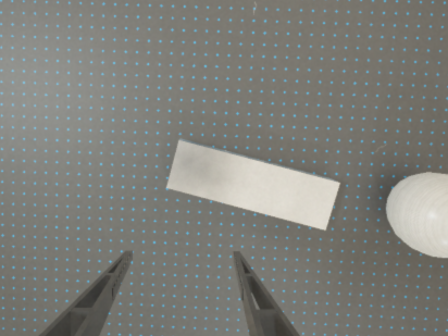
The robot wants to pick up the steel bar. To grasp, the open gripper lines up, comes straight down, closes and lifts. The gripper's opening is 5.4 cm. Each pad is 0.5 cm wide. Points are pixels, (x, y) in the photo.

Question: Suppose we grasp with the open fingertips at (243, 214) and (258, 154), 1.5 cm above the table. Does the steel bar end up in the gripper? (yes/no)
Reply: yes
